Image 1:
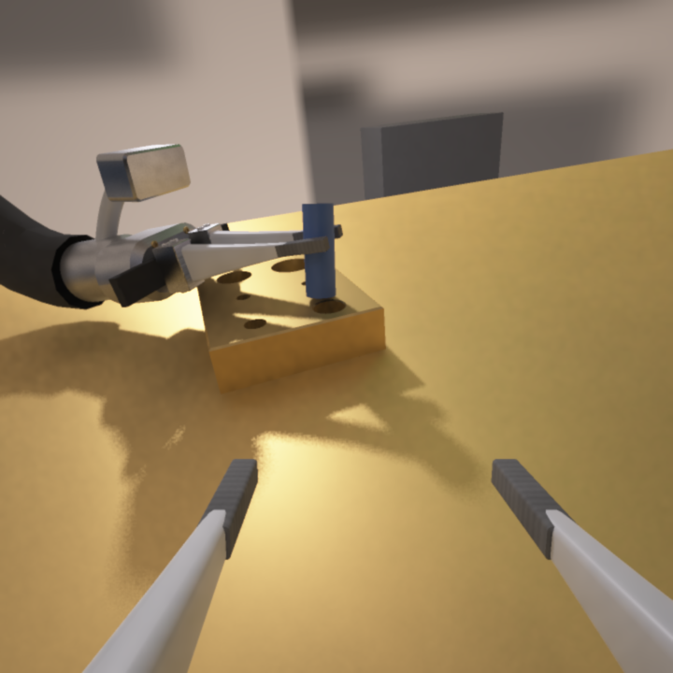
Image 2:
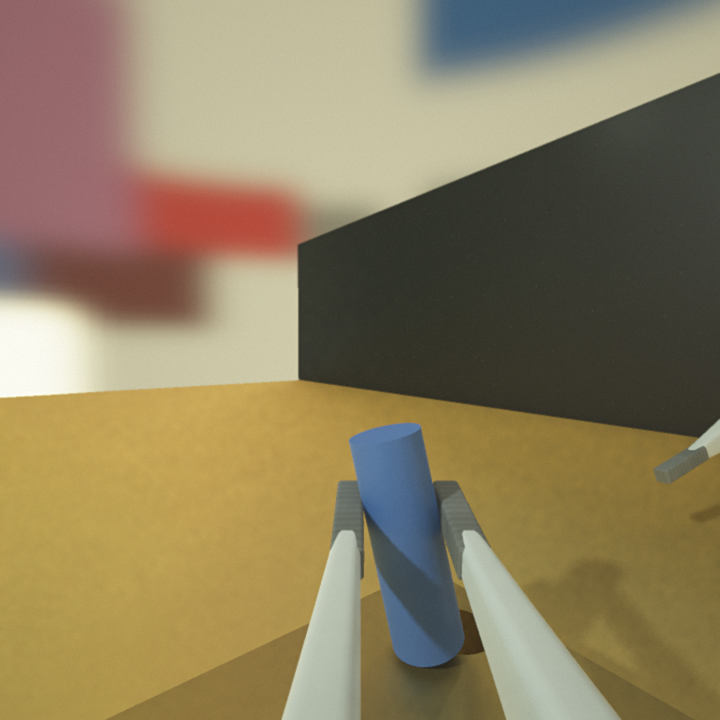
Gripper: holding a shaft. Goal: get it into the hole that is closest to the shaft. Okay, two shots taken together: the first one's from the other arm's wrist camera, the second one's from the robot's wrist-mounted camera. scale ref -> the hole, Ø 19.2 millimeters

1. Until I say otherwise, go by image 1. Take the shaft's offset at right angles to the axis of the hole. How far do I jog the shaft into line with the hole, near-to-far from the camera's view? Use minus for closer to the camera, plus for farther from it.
-11.9 mm
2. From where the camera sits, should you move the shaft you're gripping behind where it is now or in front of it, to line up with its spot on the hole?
In front
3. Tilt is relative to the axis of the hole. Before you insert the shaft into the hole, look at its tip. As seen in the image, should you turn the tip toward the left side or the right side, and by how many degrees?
The right side, 5 degrees
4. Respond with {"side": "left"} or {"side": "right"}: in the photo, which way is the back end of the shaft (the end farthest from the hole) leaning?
{"side": "right"}
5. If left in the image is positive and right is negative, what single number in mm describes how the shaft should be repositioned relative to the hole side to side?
-4.1 mm
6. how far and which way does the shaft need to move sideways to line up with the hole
4.1 mm right
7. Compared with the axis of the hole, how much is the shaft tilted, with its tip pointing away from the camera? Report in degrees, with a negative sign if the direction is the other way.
-11
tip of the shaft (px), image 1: (321, 295)
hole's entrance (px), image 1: (329, 306)
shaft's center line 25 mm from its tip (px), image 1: (319, 254)
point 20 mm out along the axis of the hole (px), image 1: (325, 274)
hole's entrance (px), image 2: (456, 627)
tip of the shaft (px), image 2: (427, 638)
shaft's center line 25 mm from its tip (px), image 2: (408, 545)
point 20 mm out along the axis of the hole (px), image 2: (457, 556)
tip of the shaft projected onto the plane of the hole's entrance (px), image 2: (427, 648)
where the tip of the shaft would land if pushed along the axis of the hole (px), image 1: (321, 299)
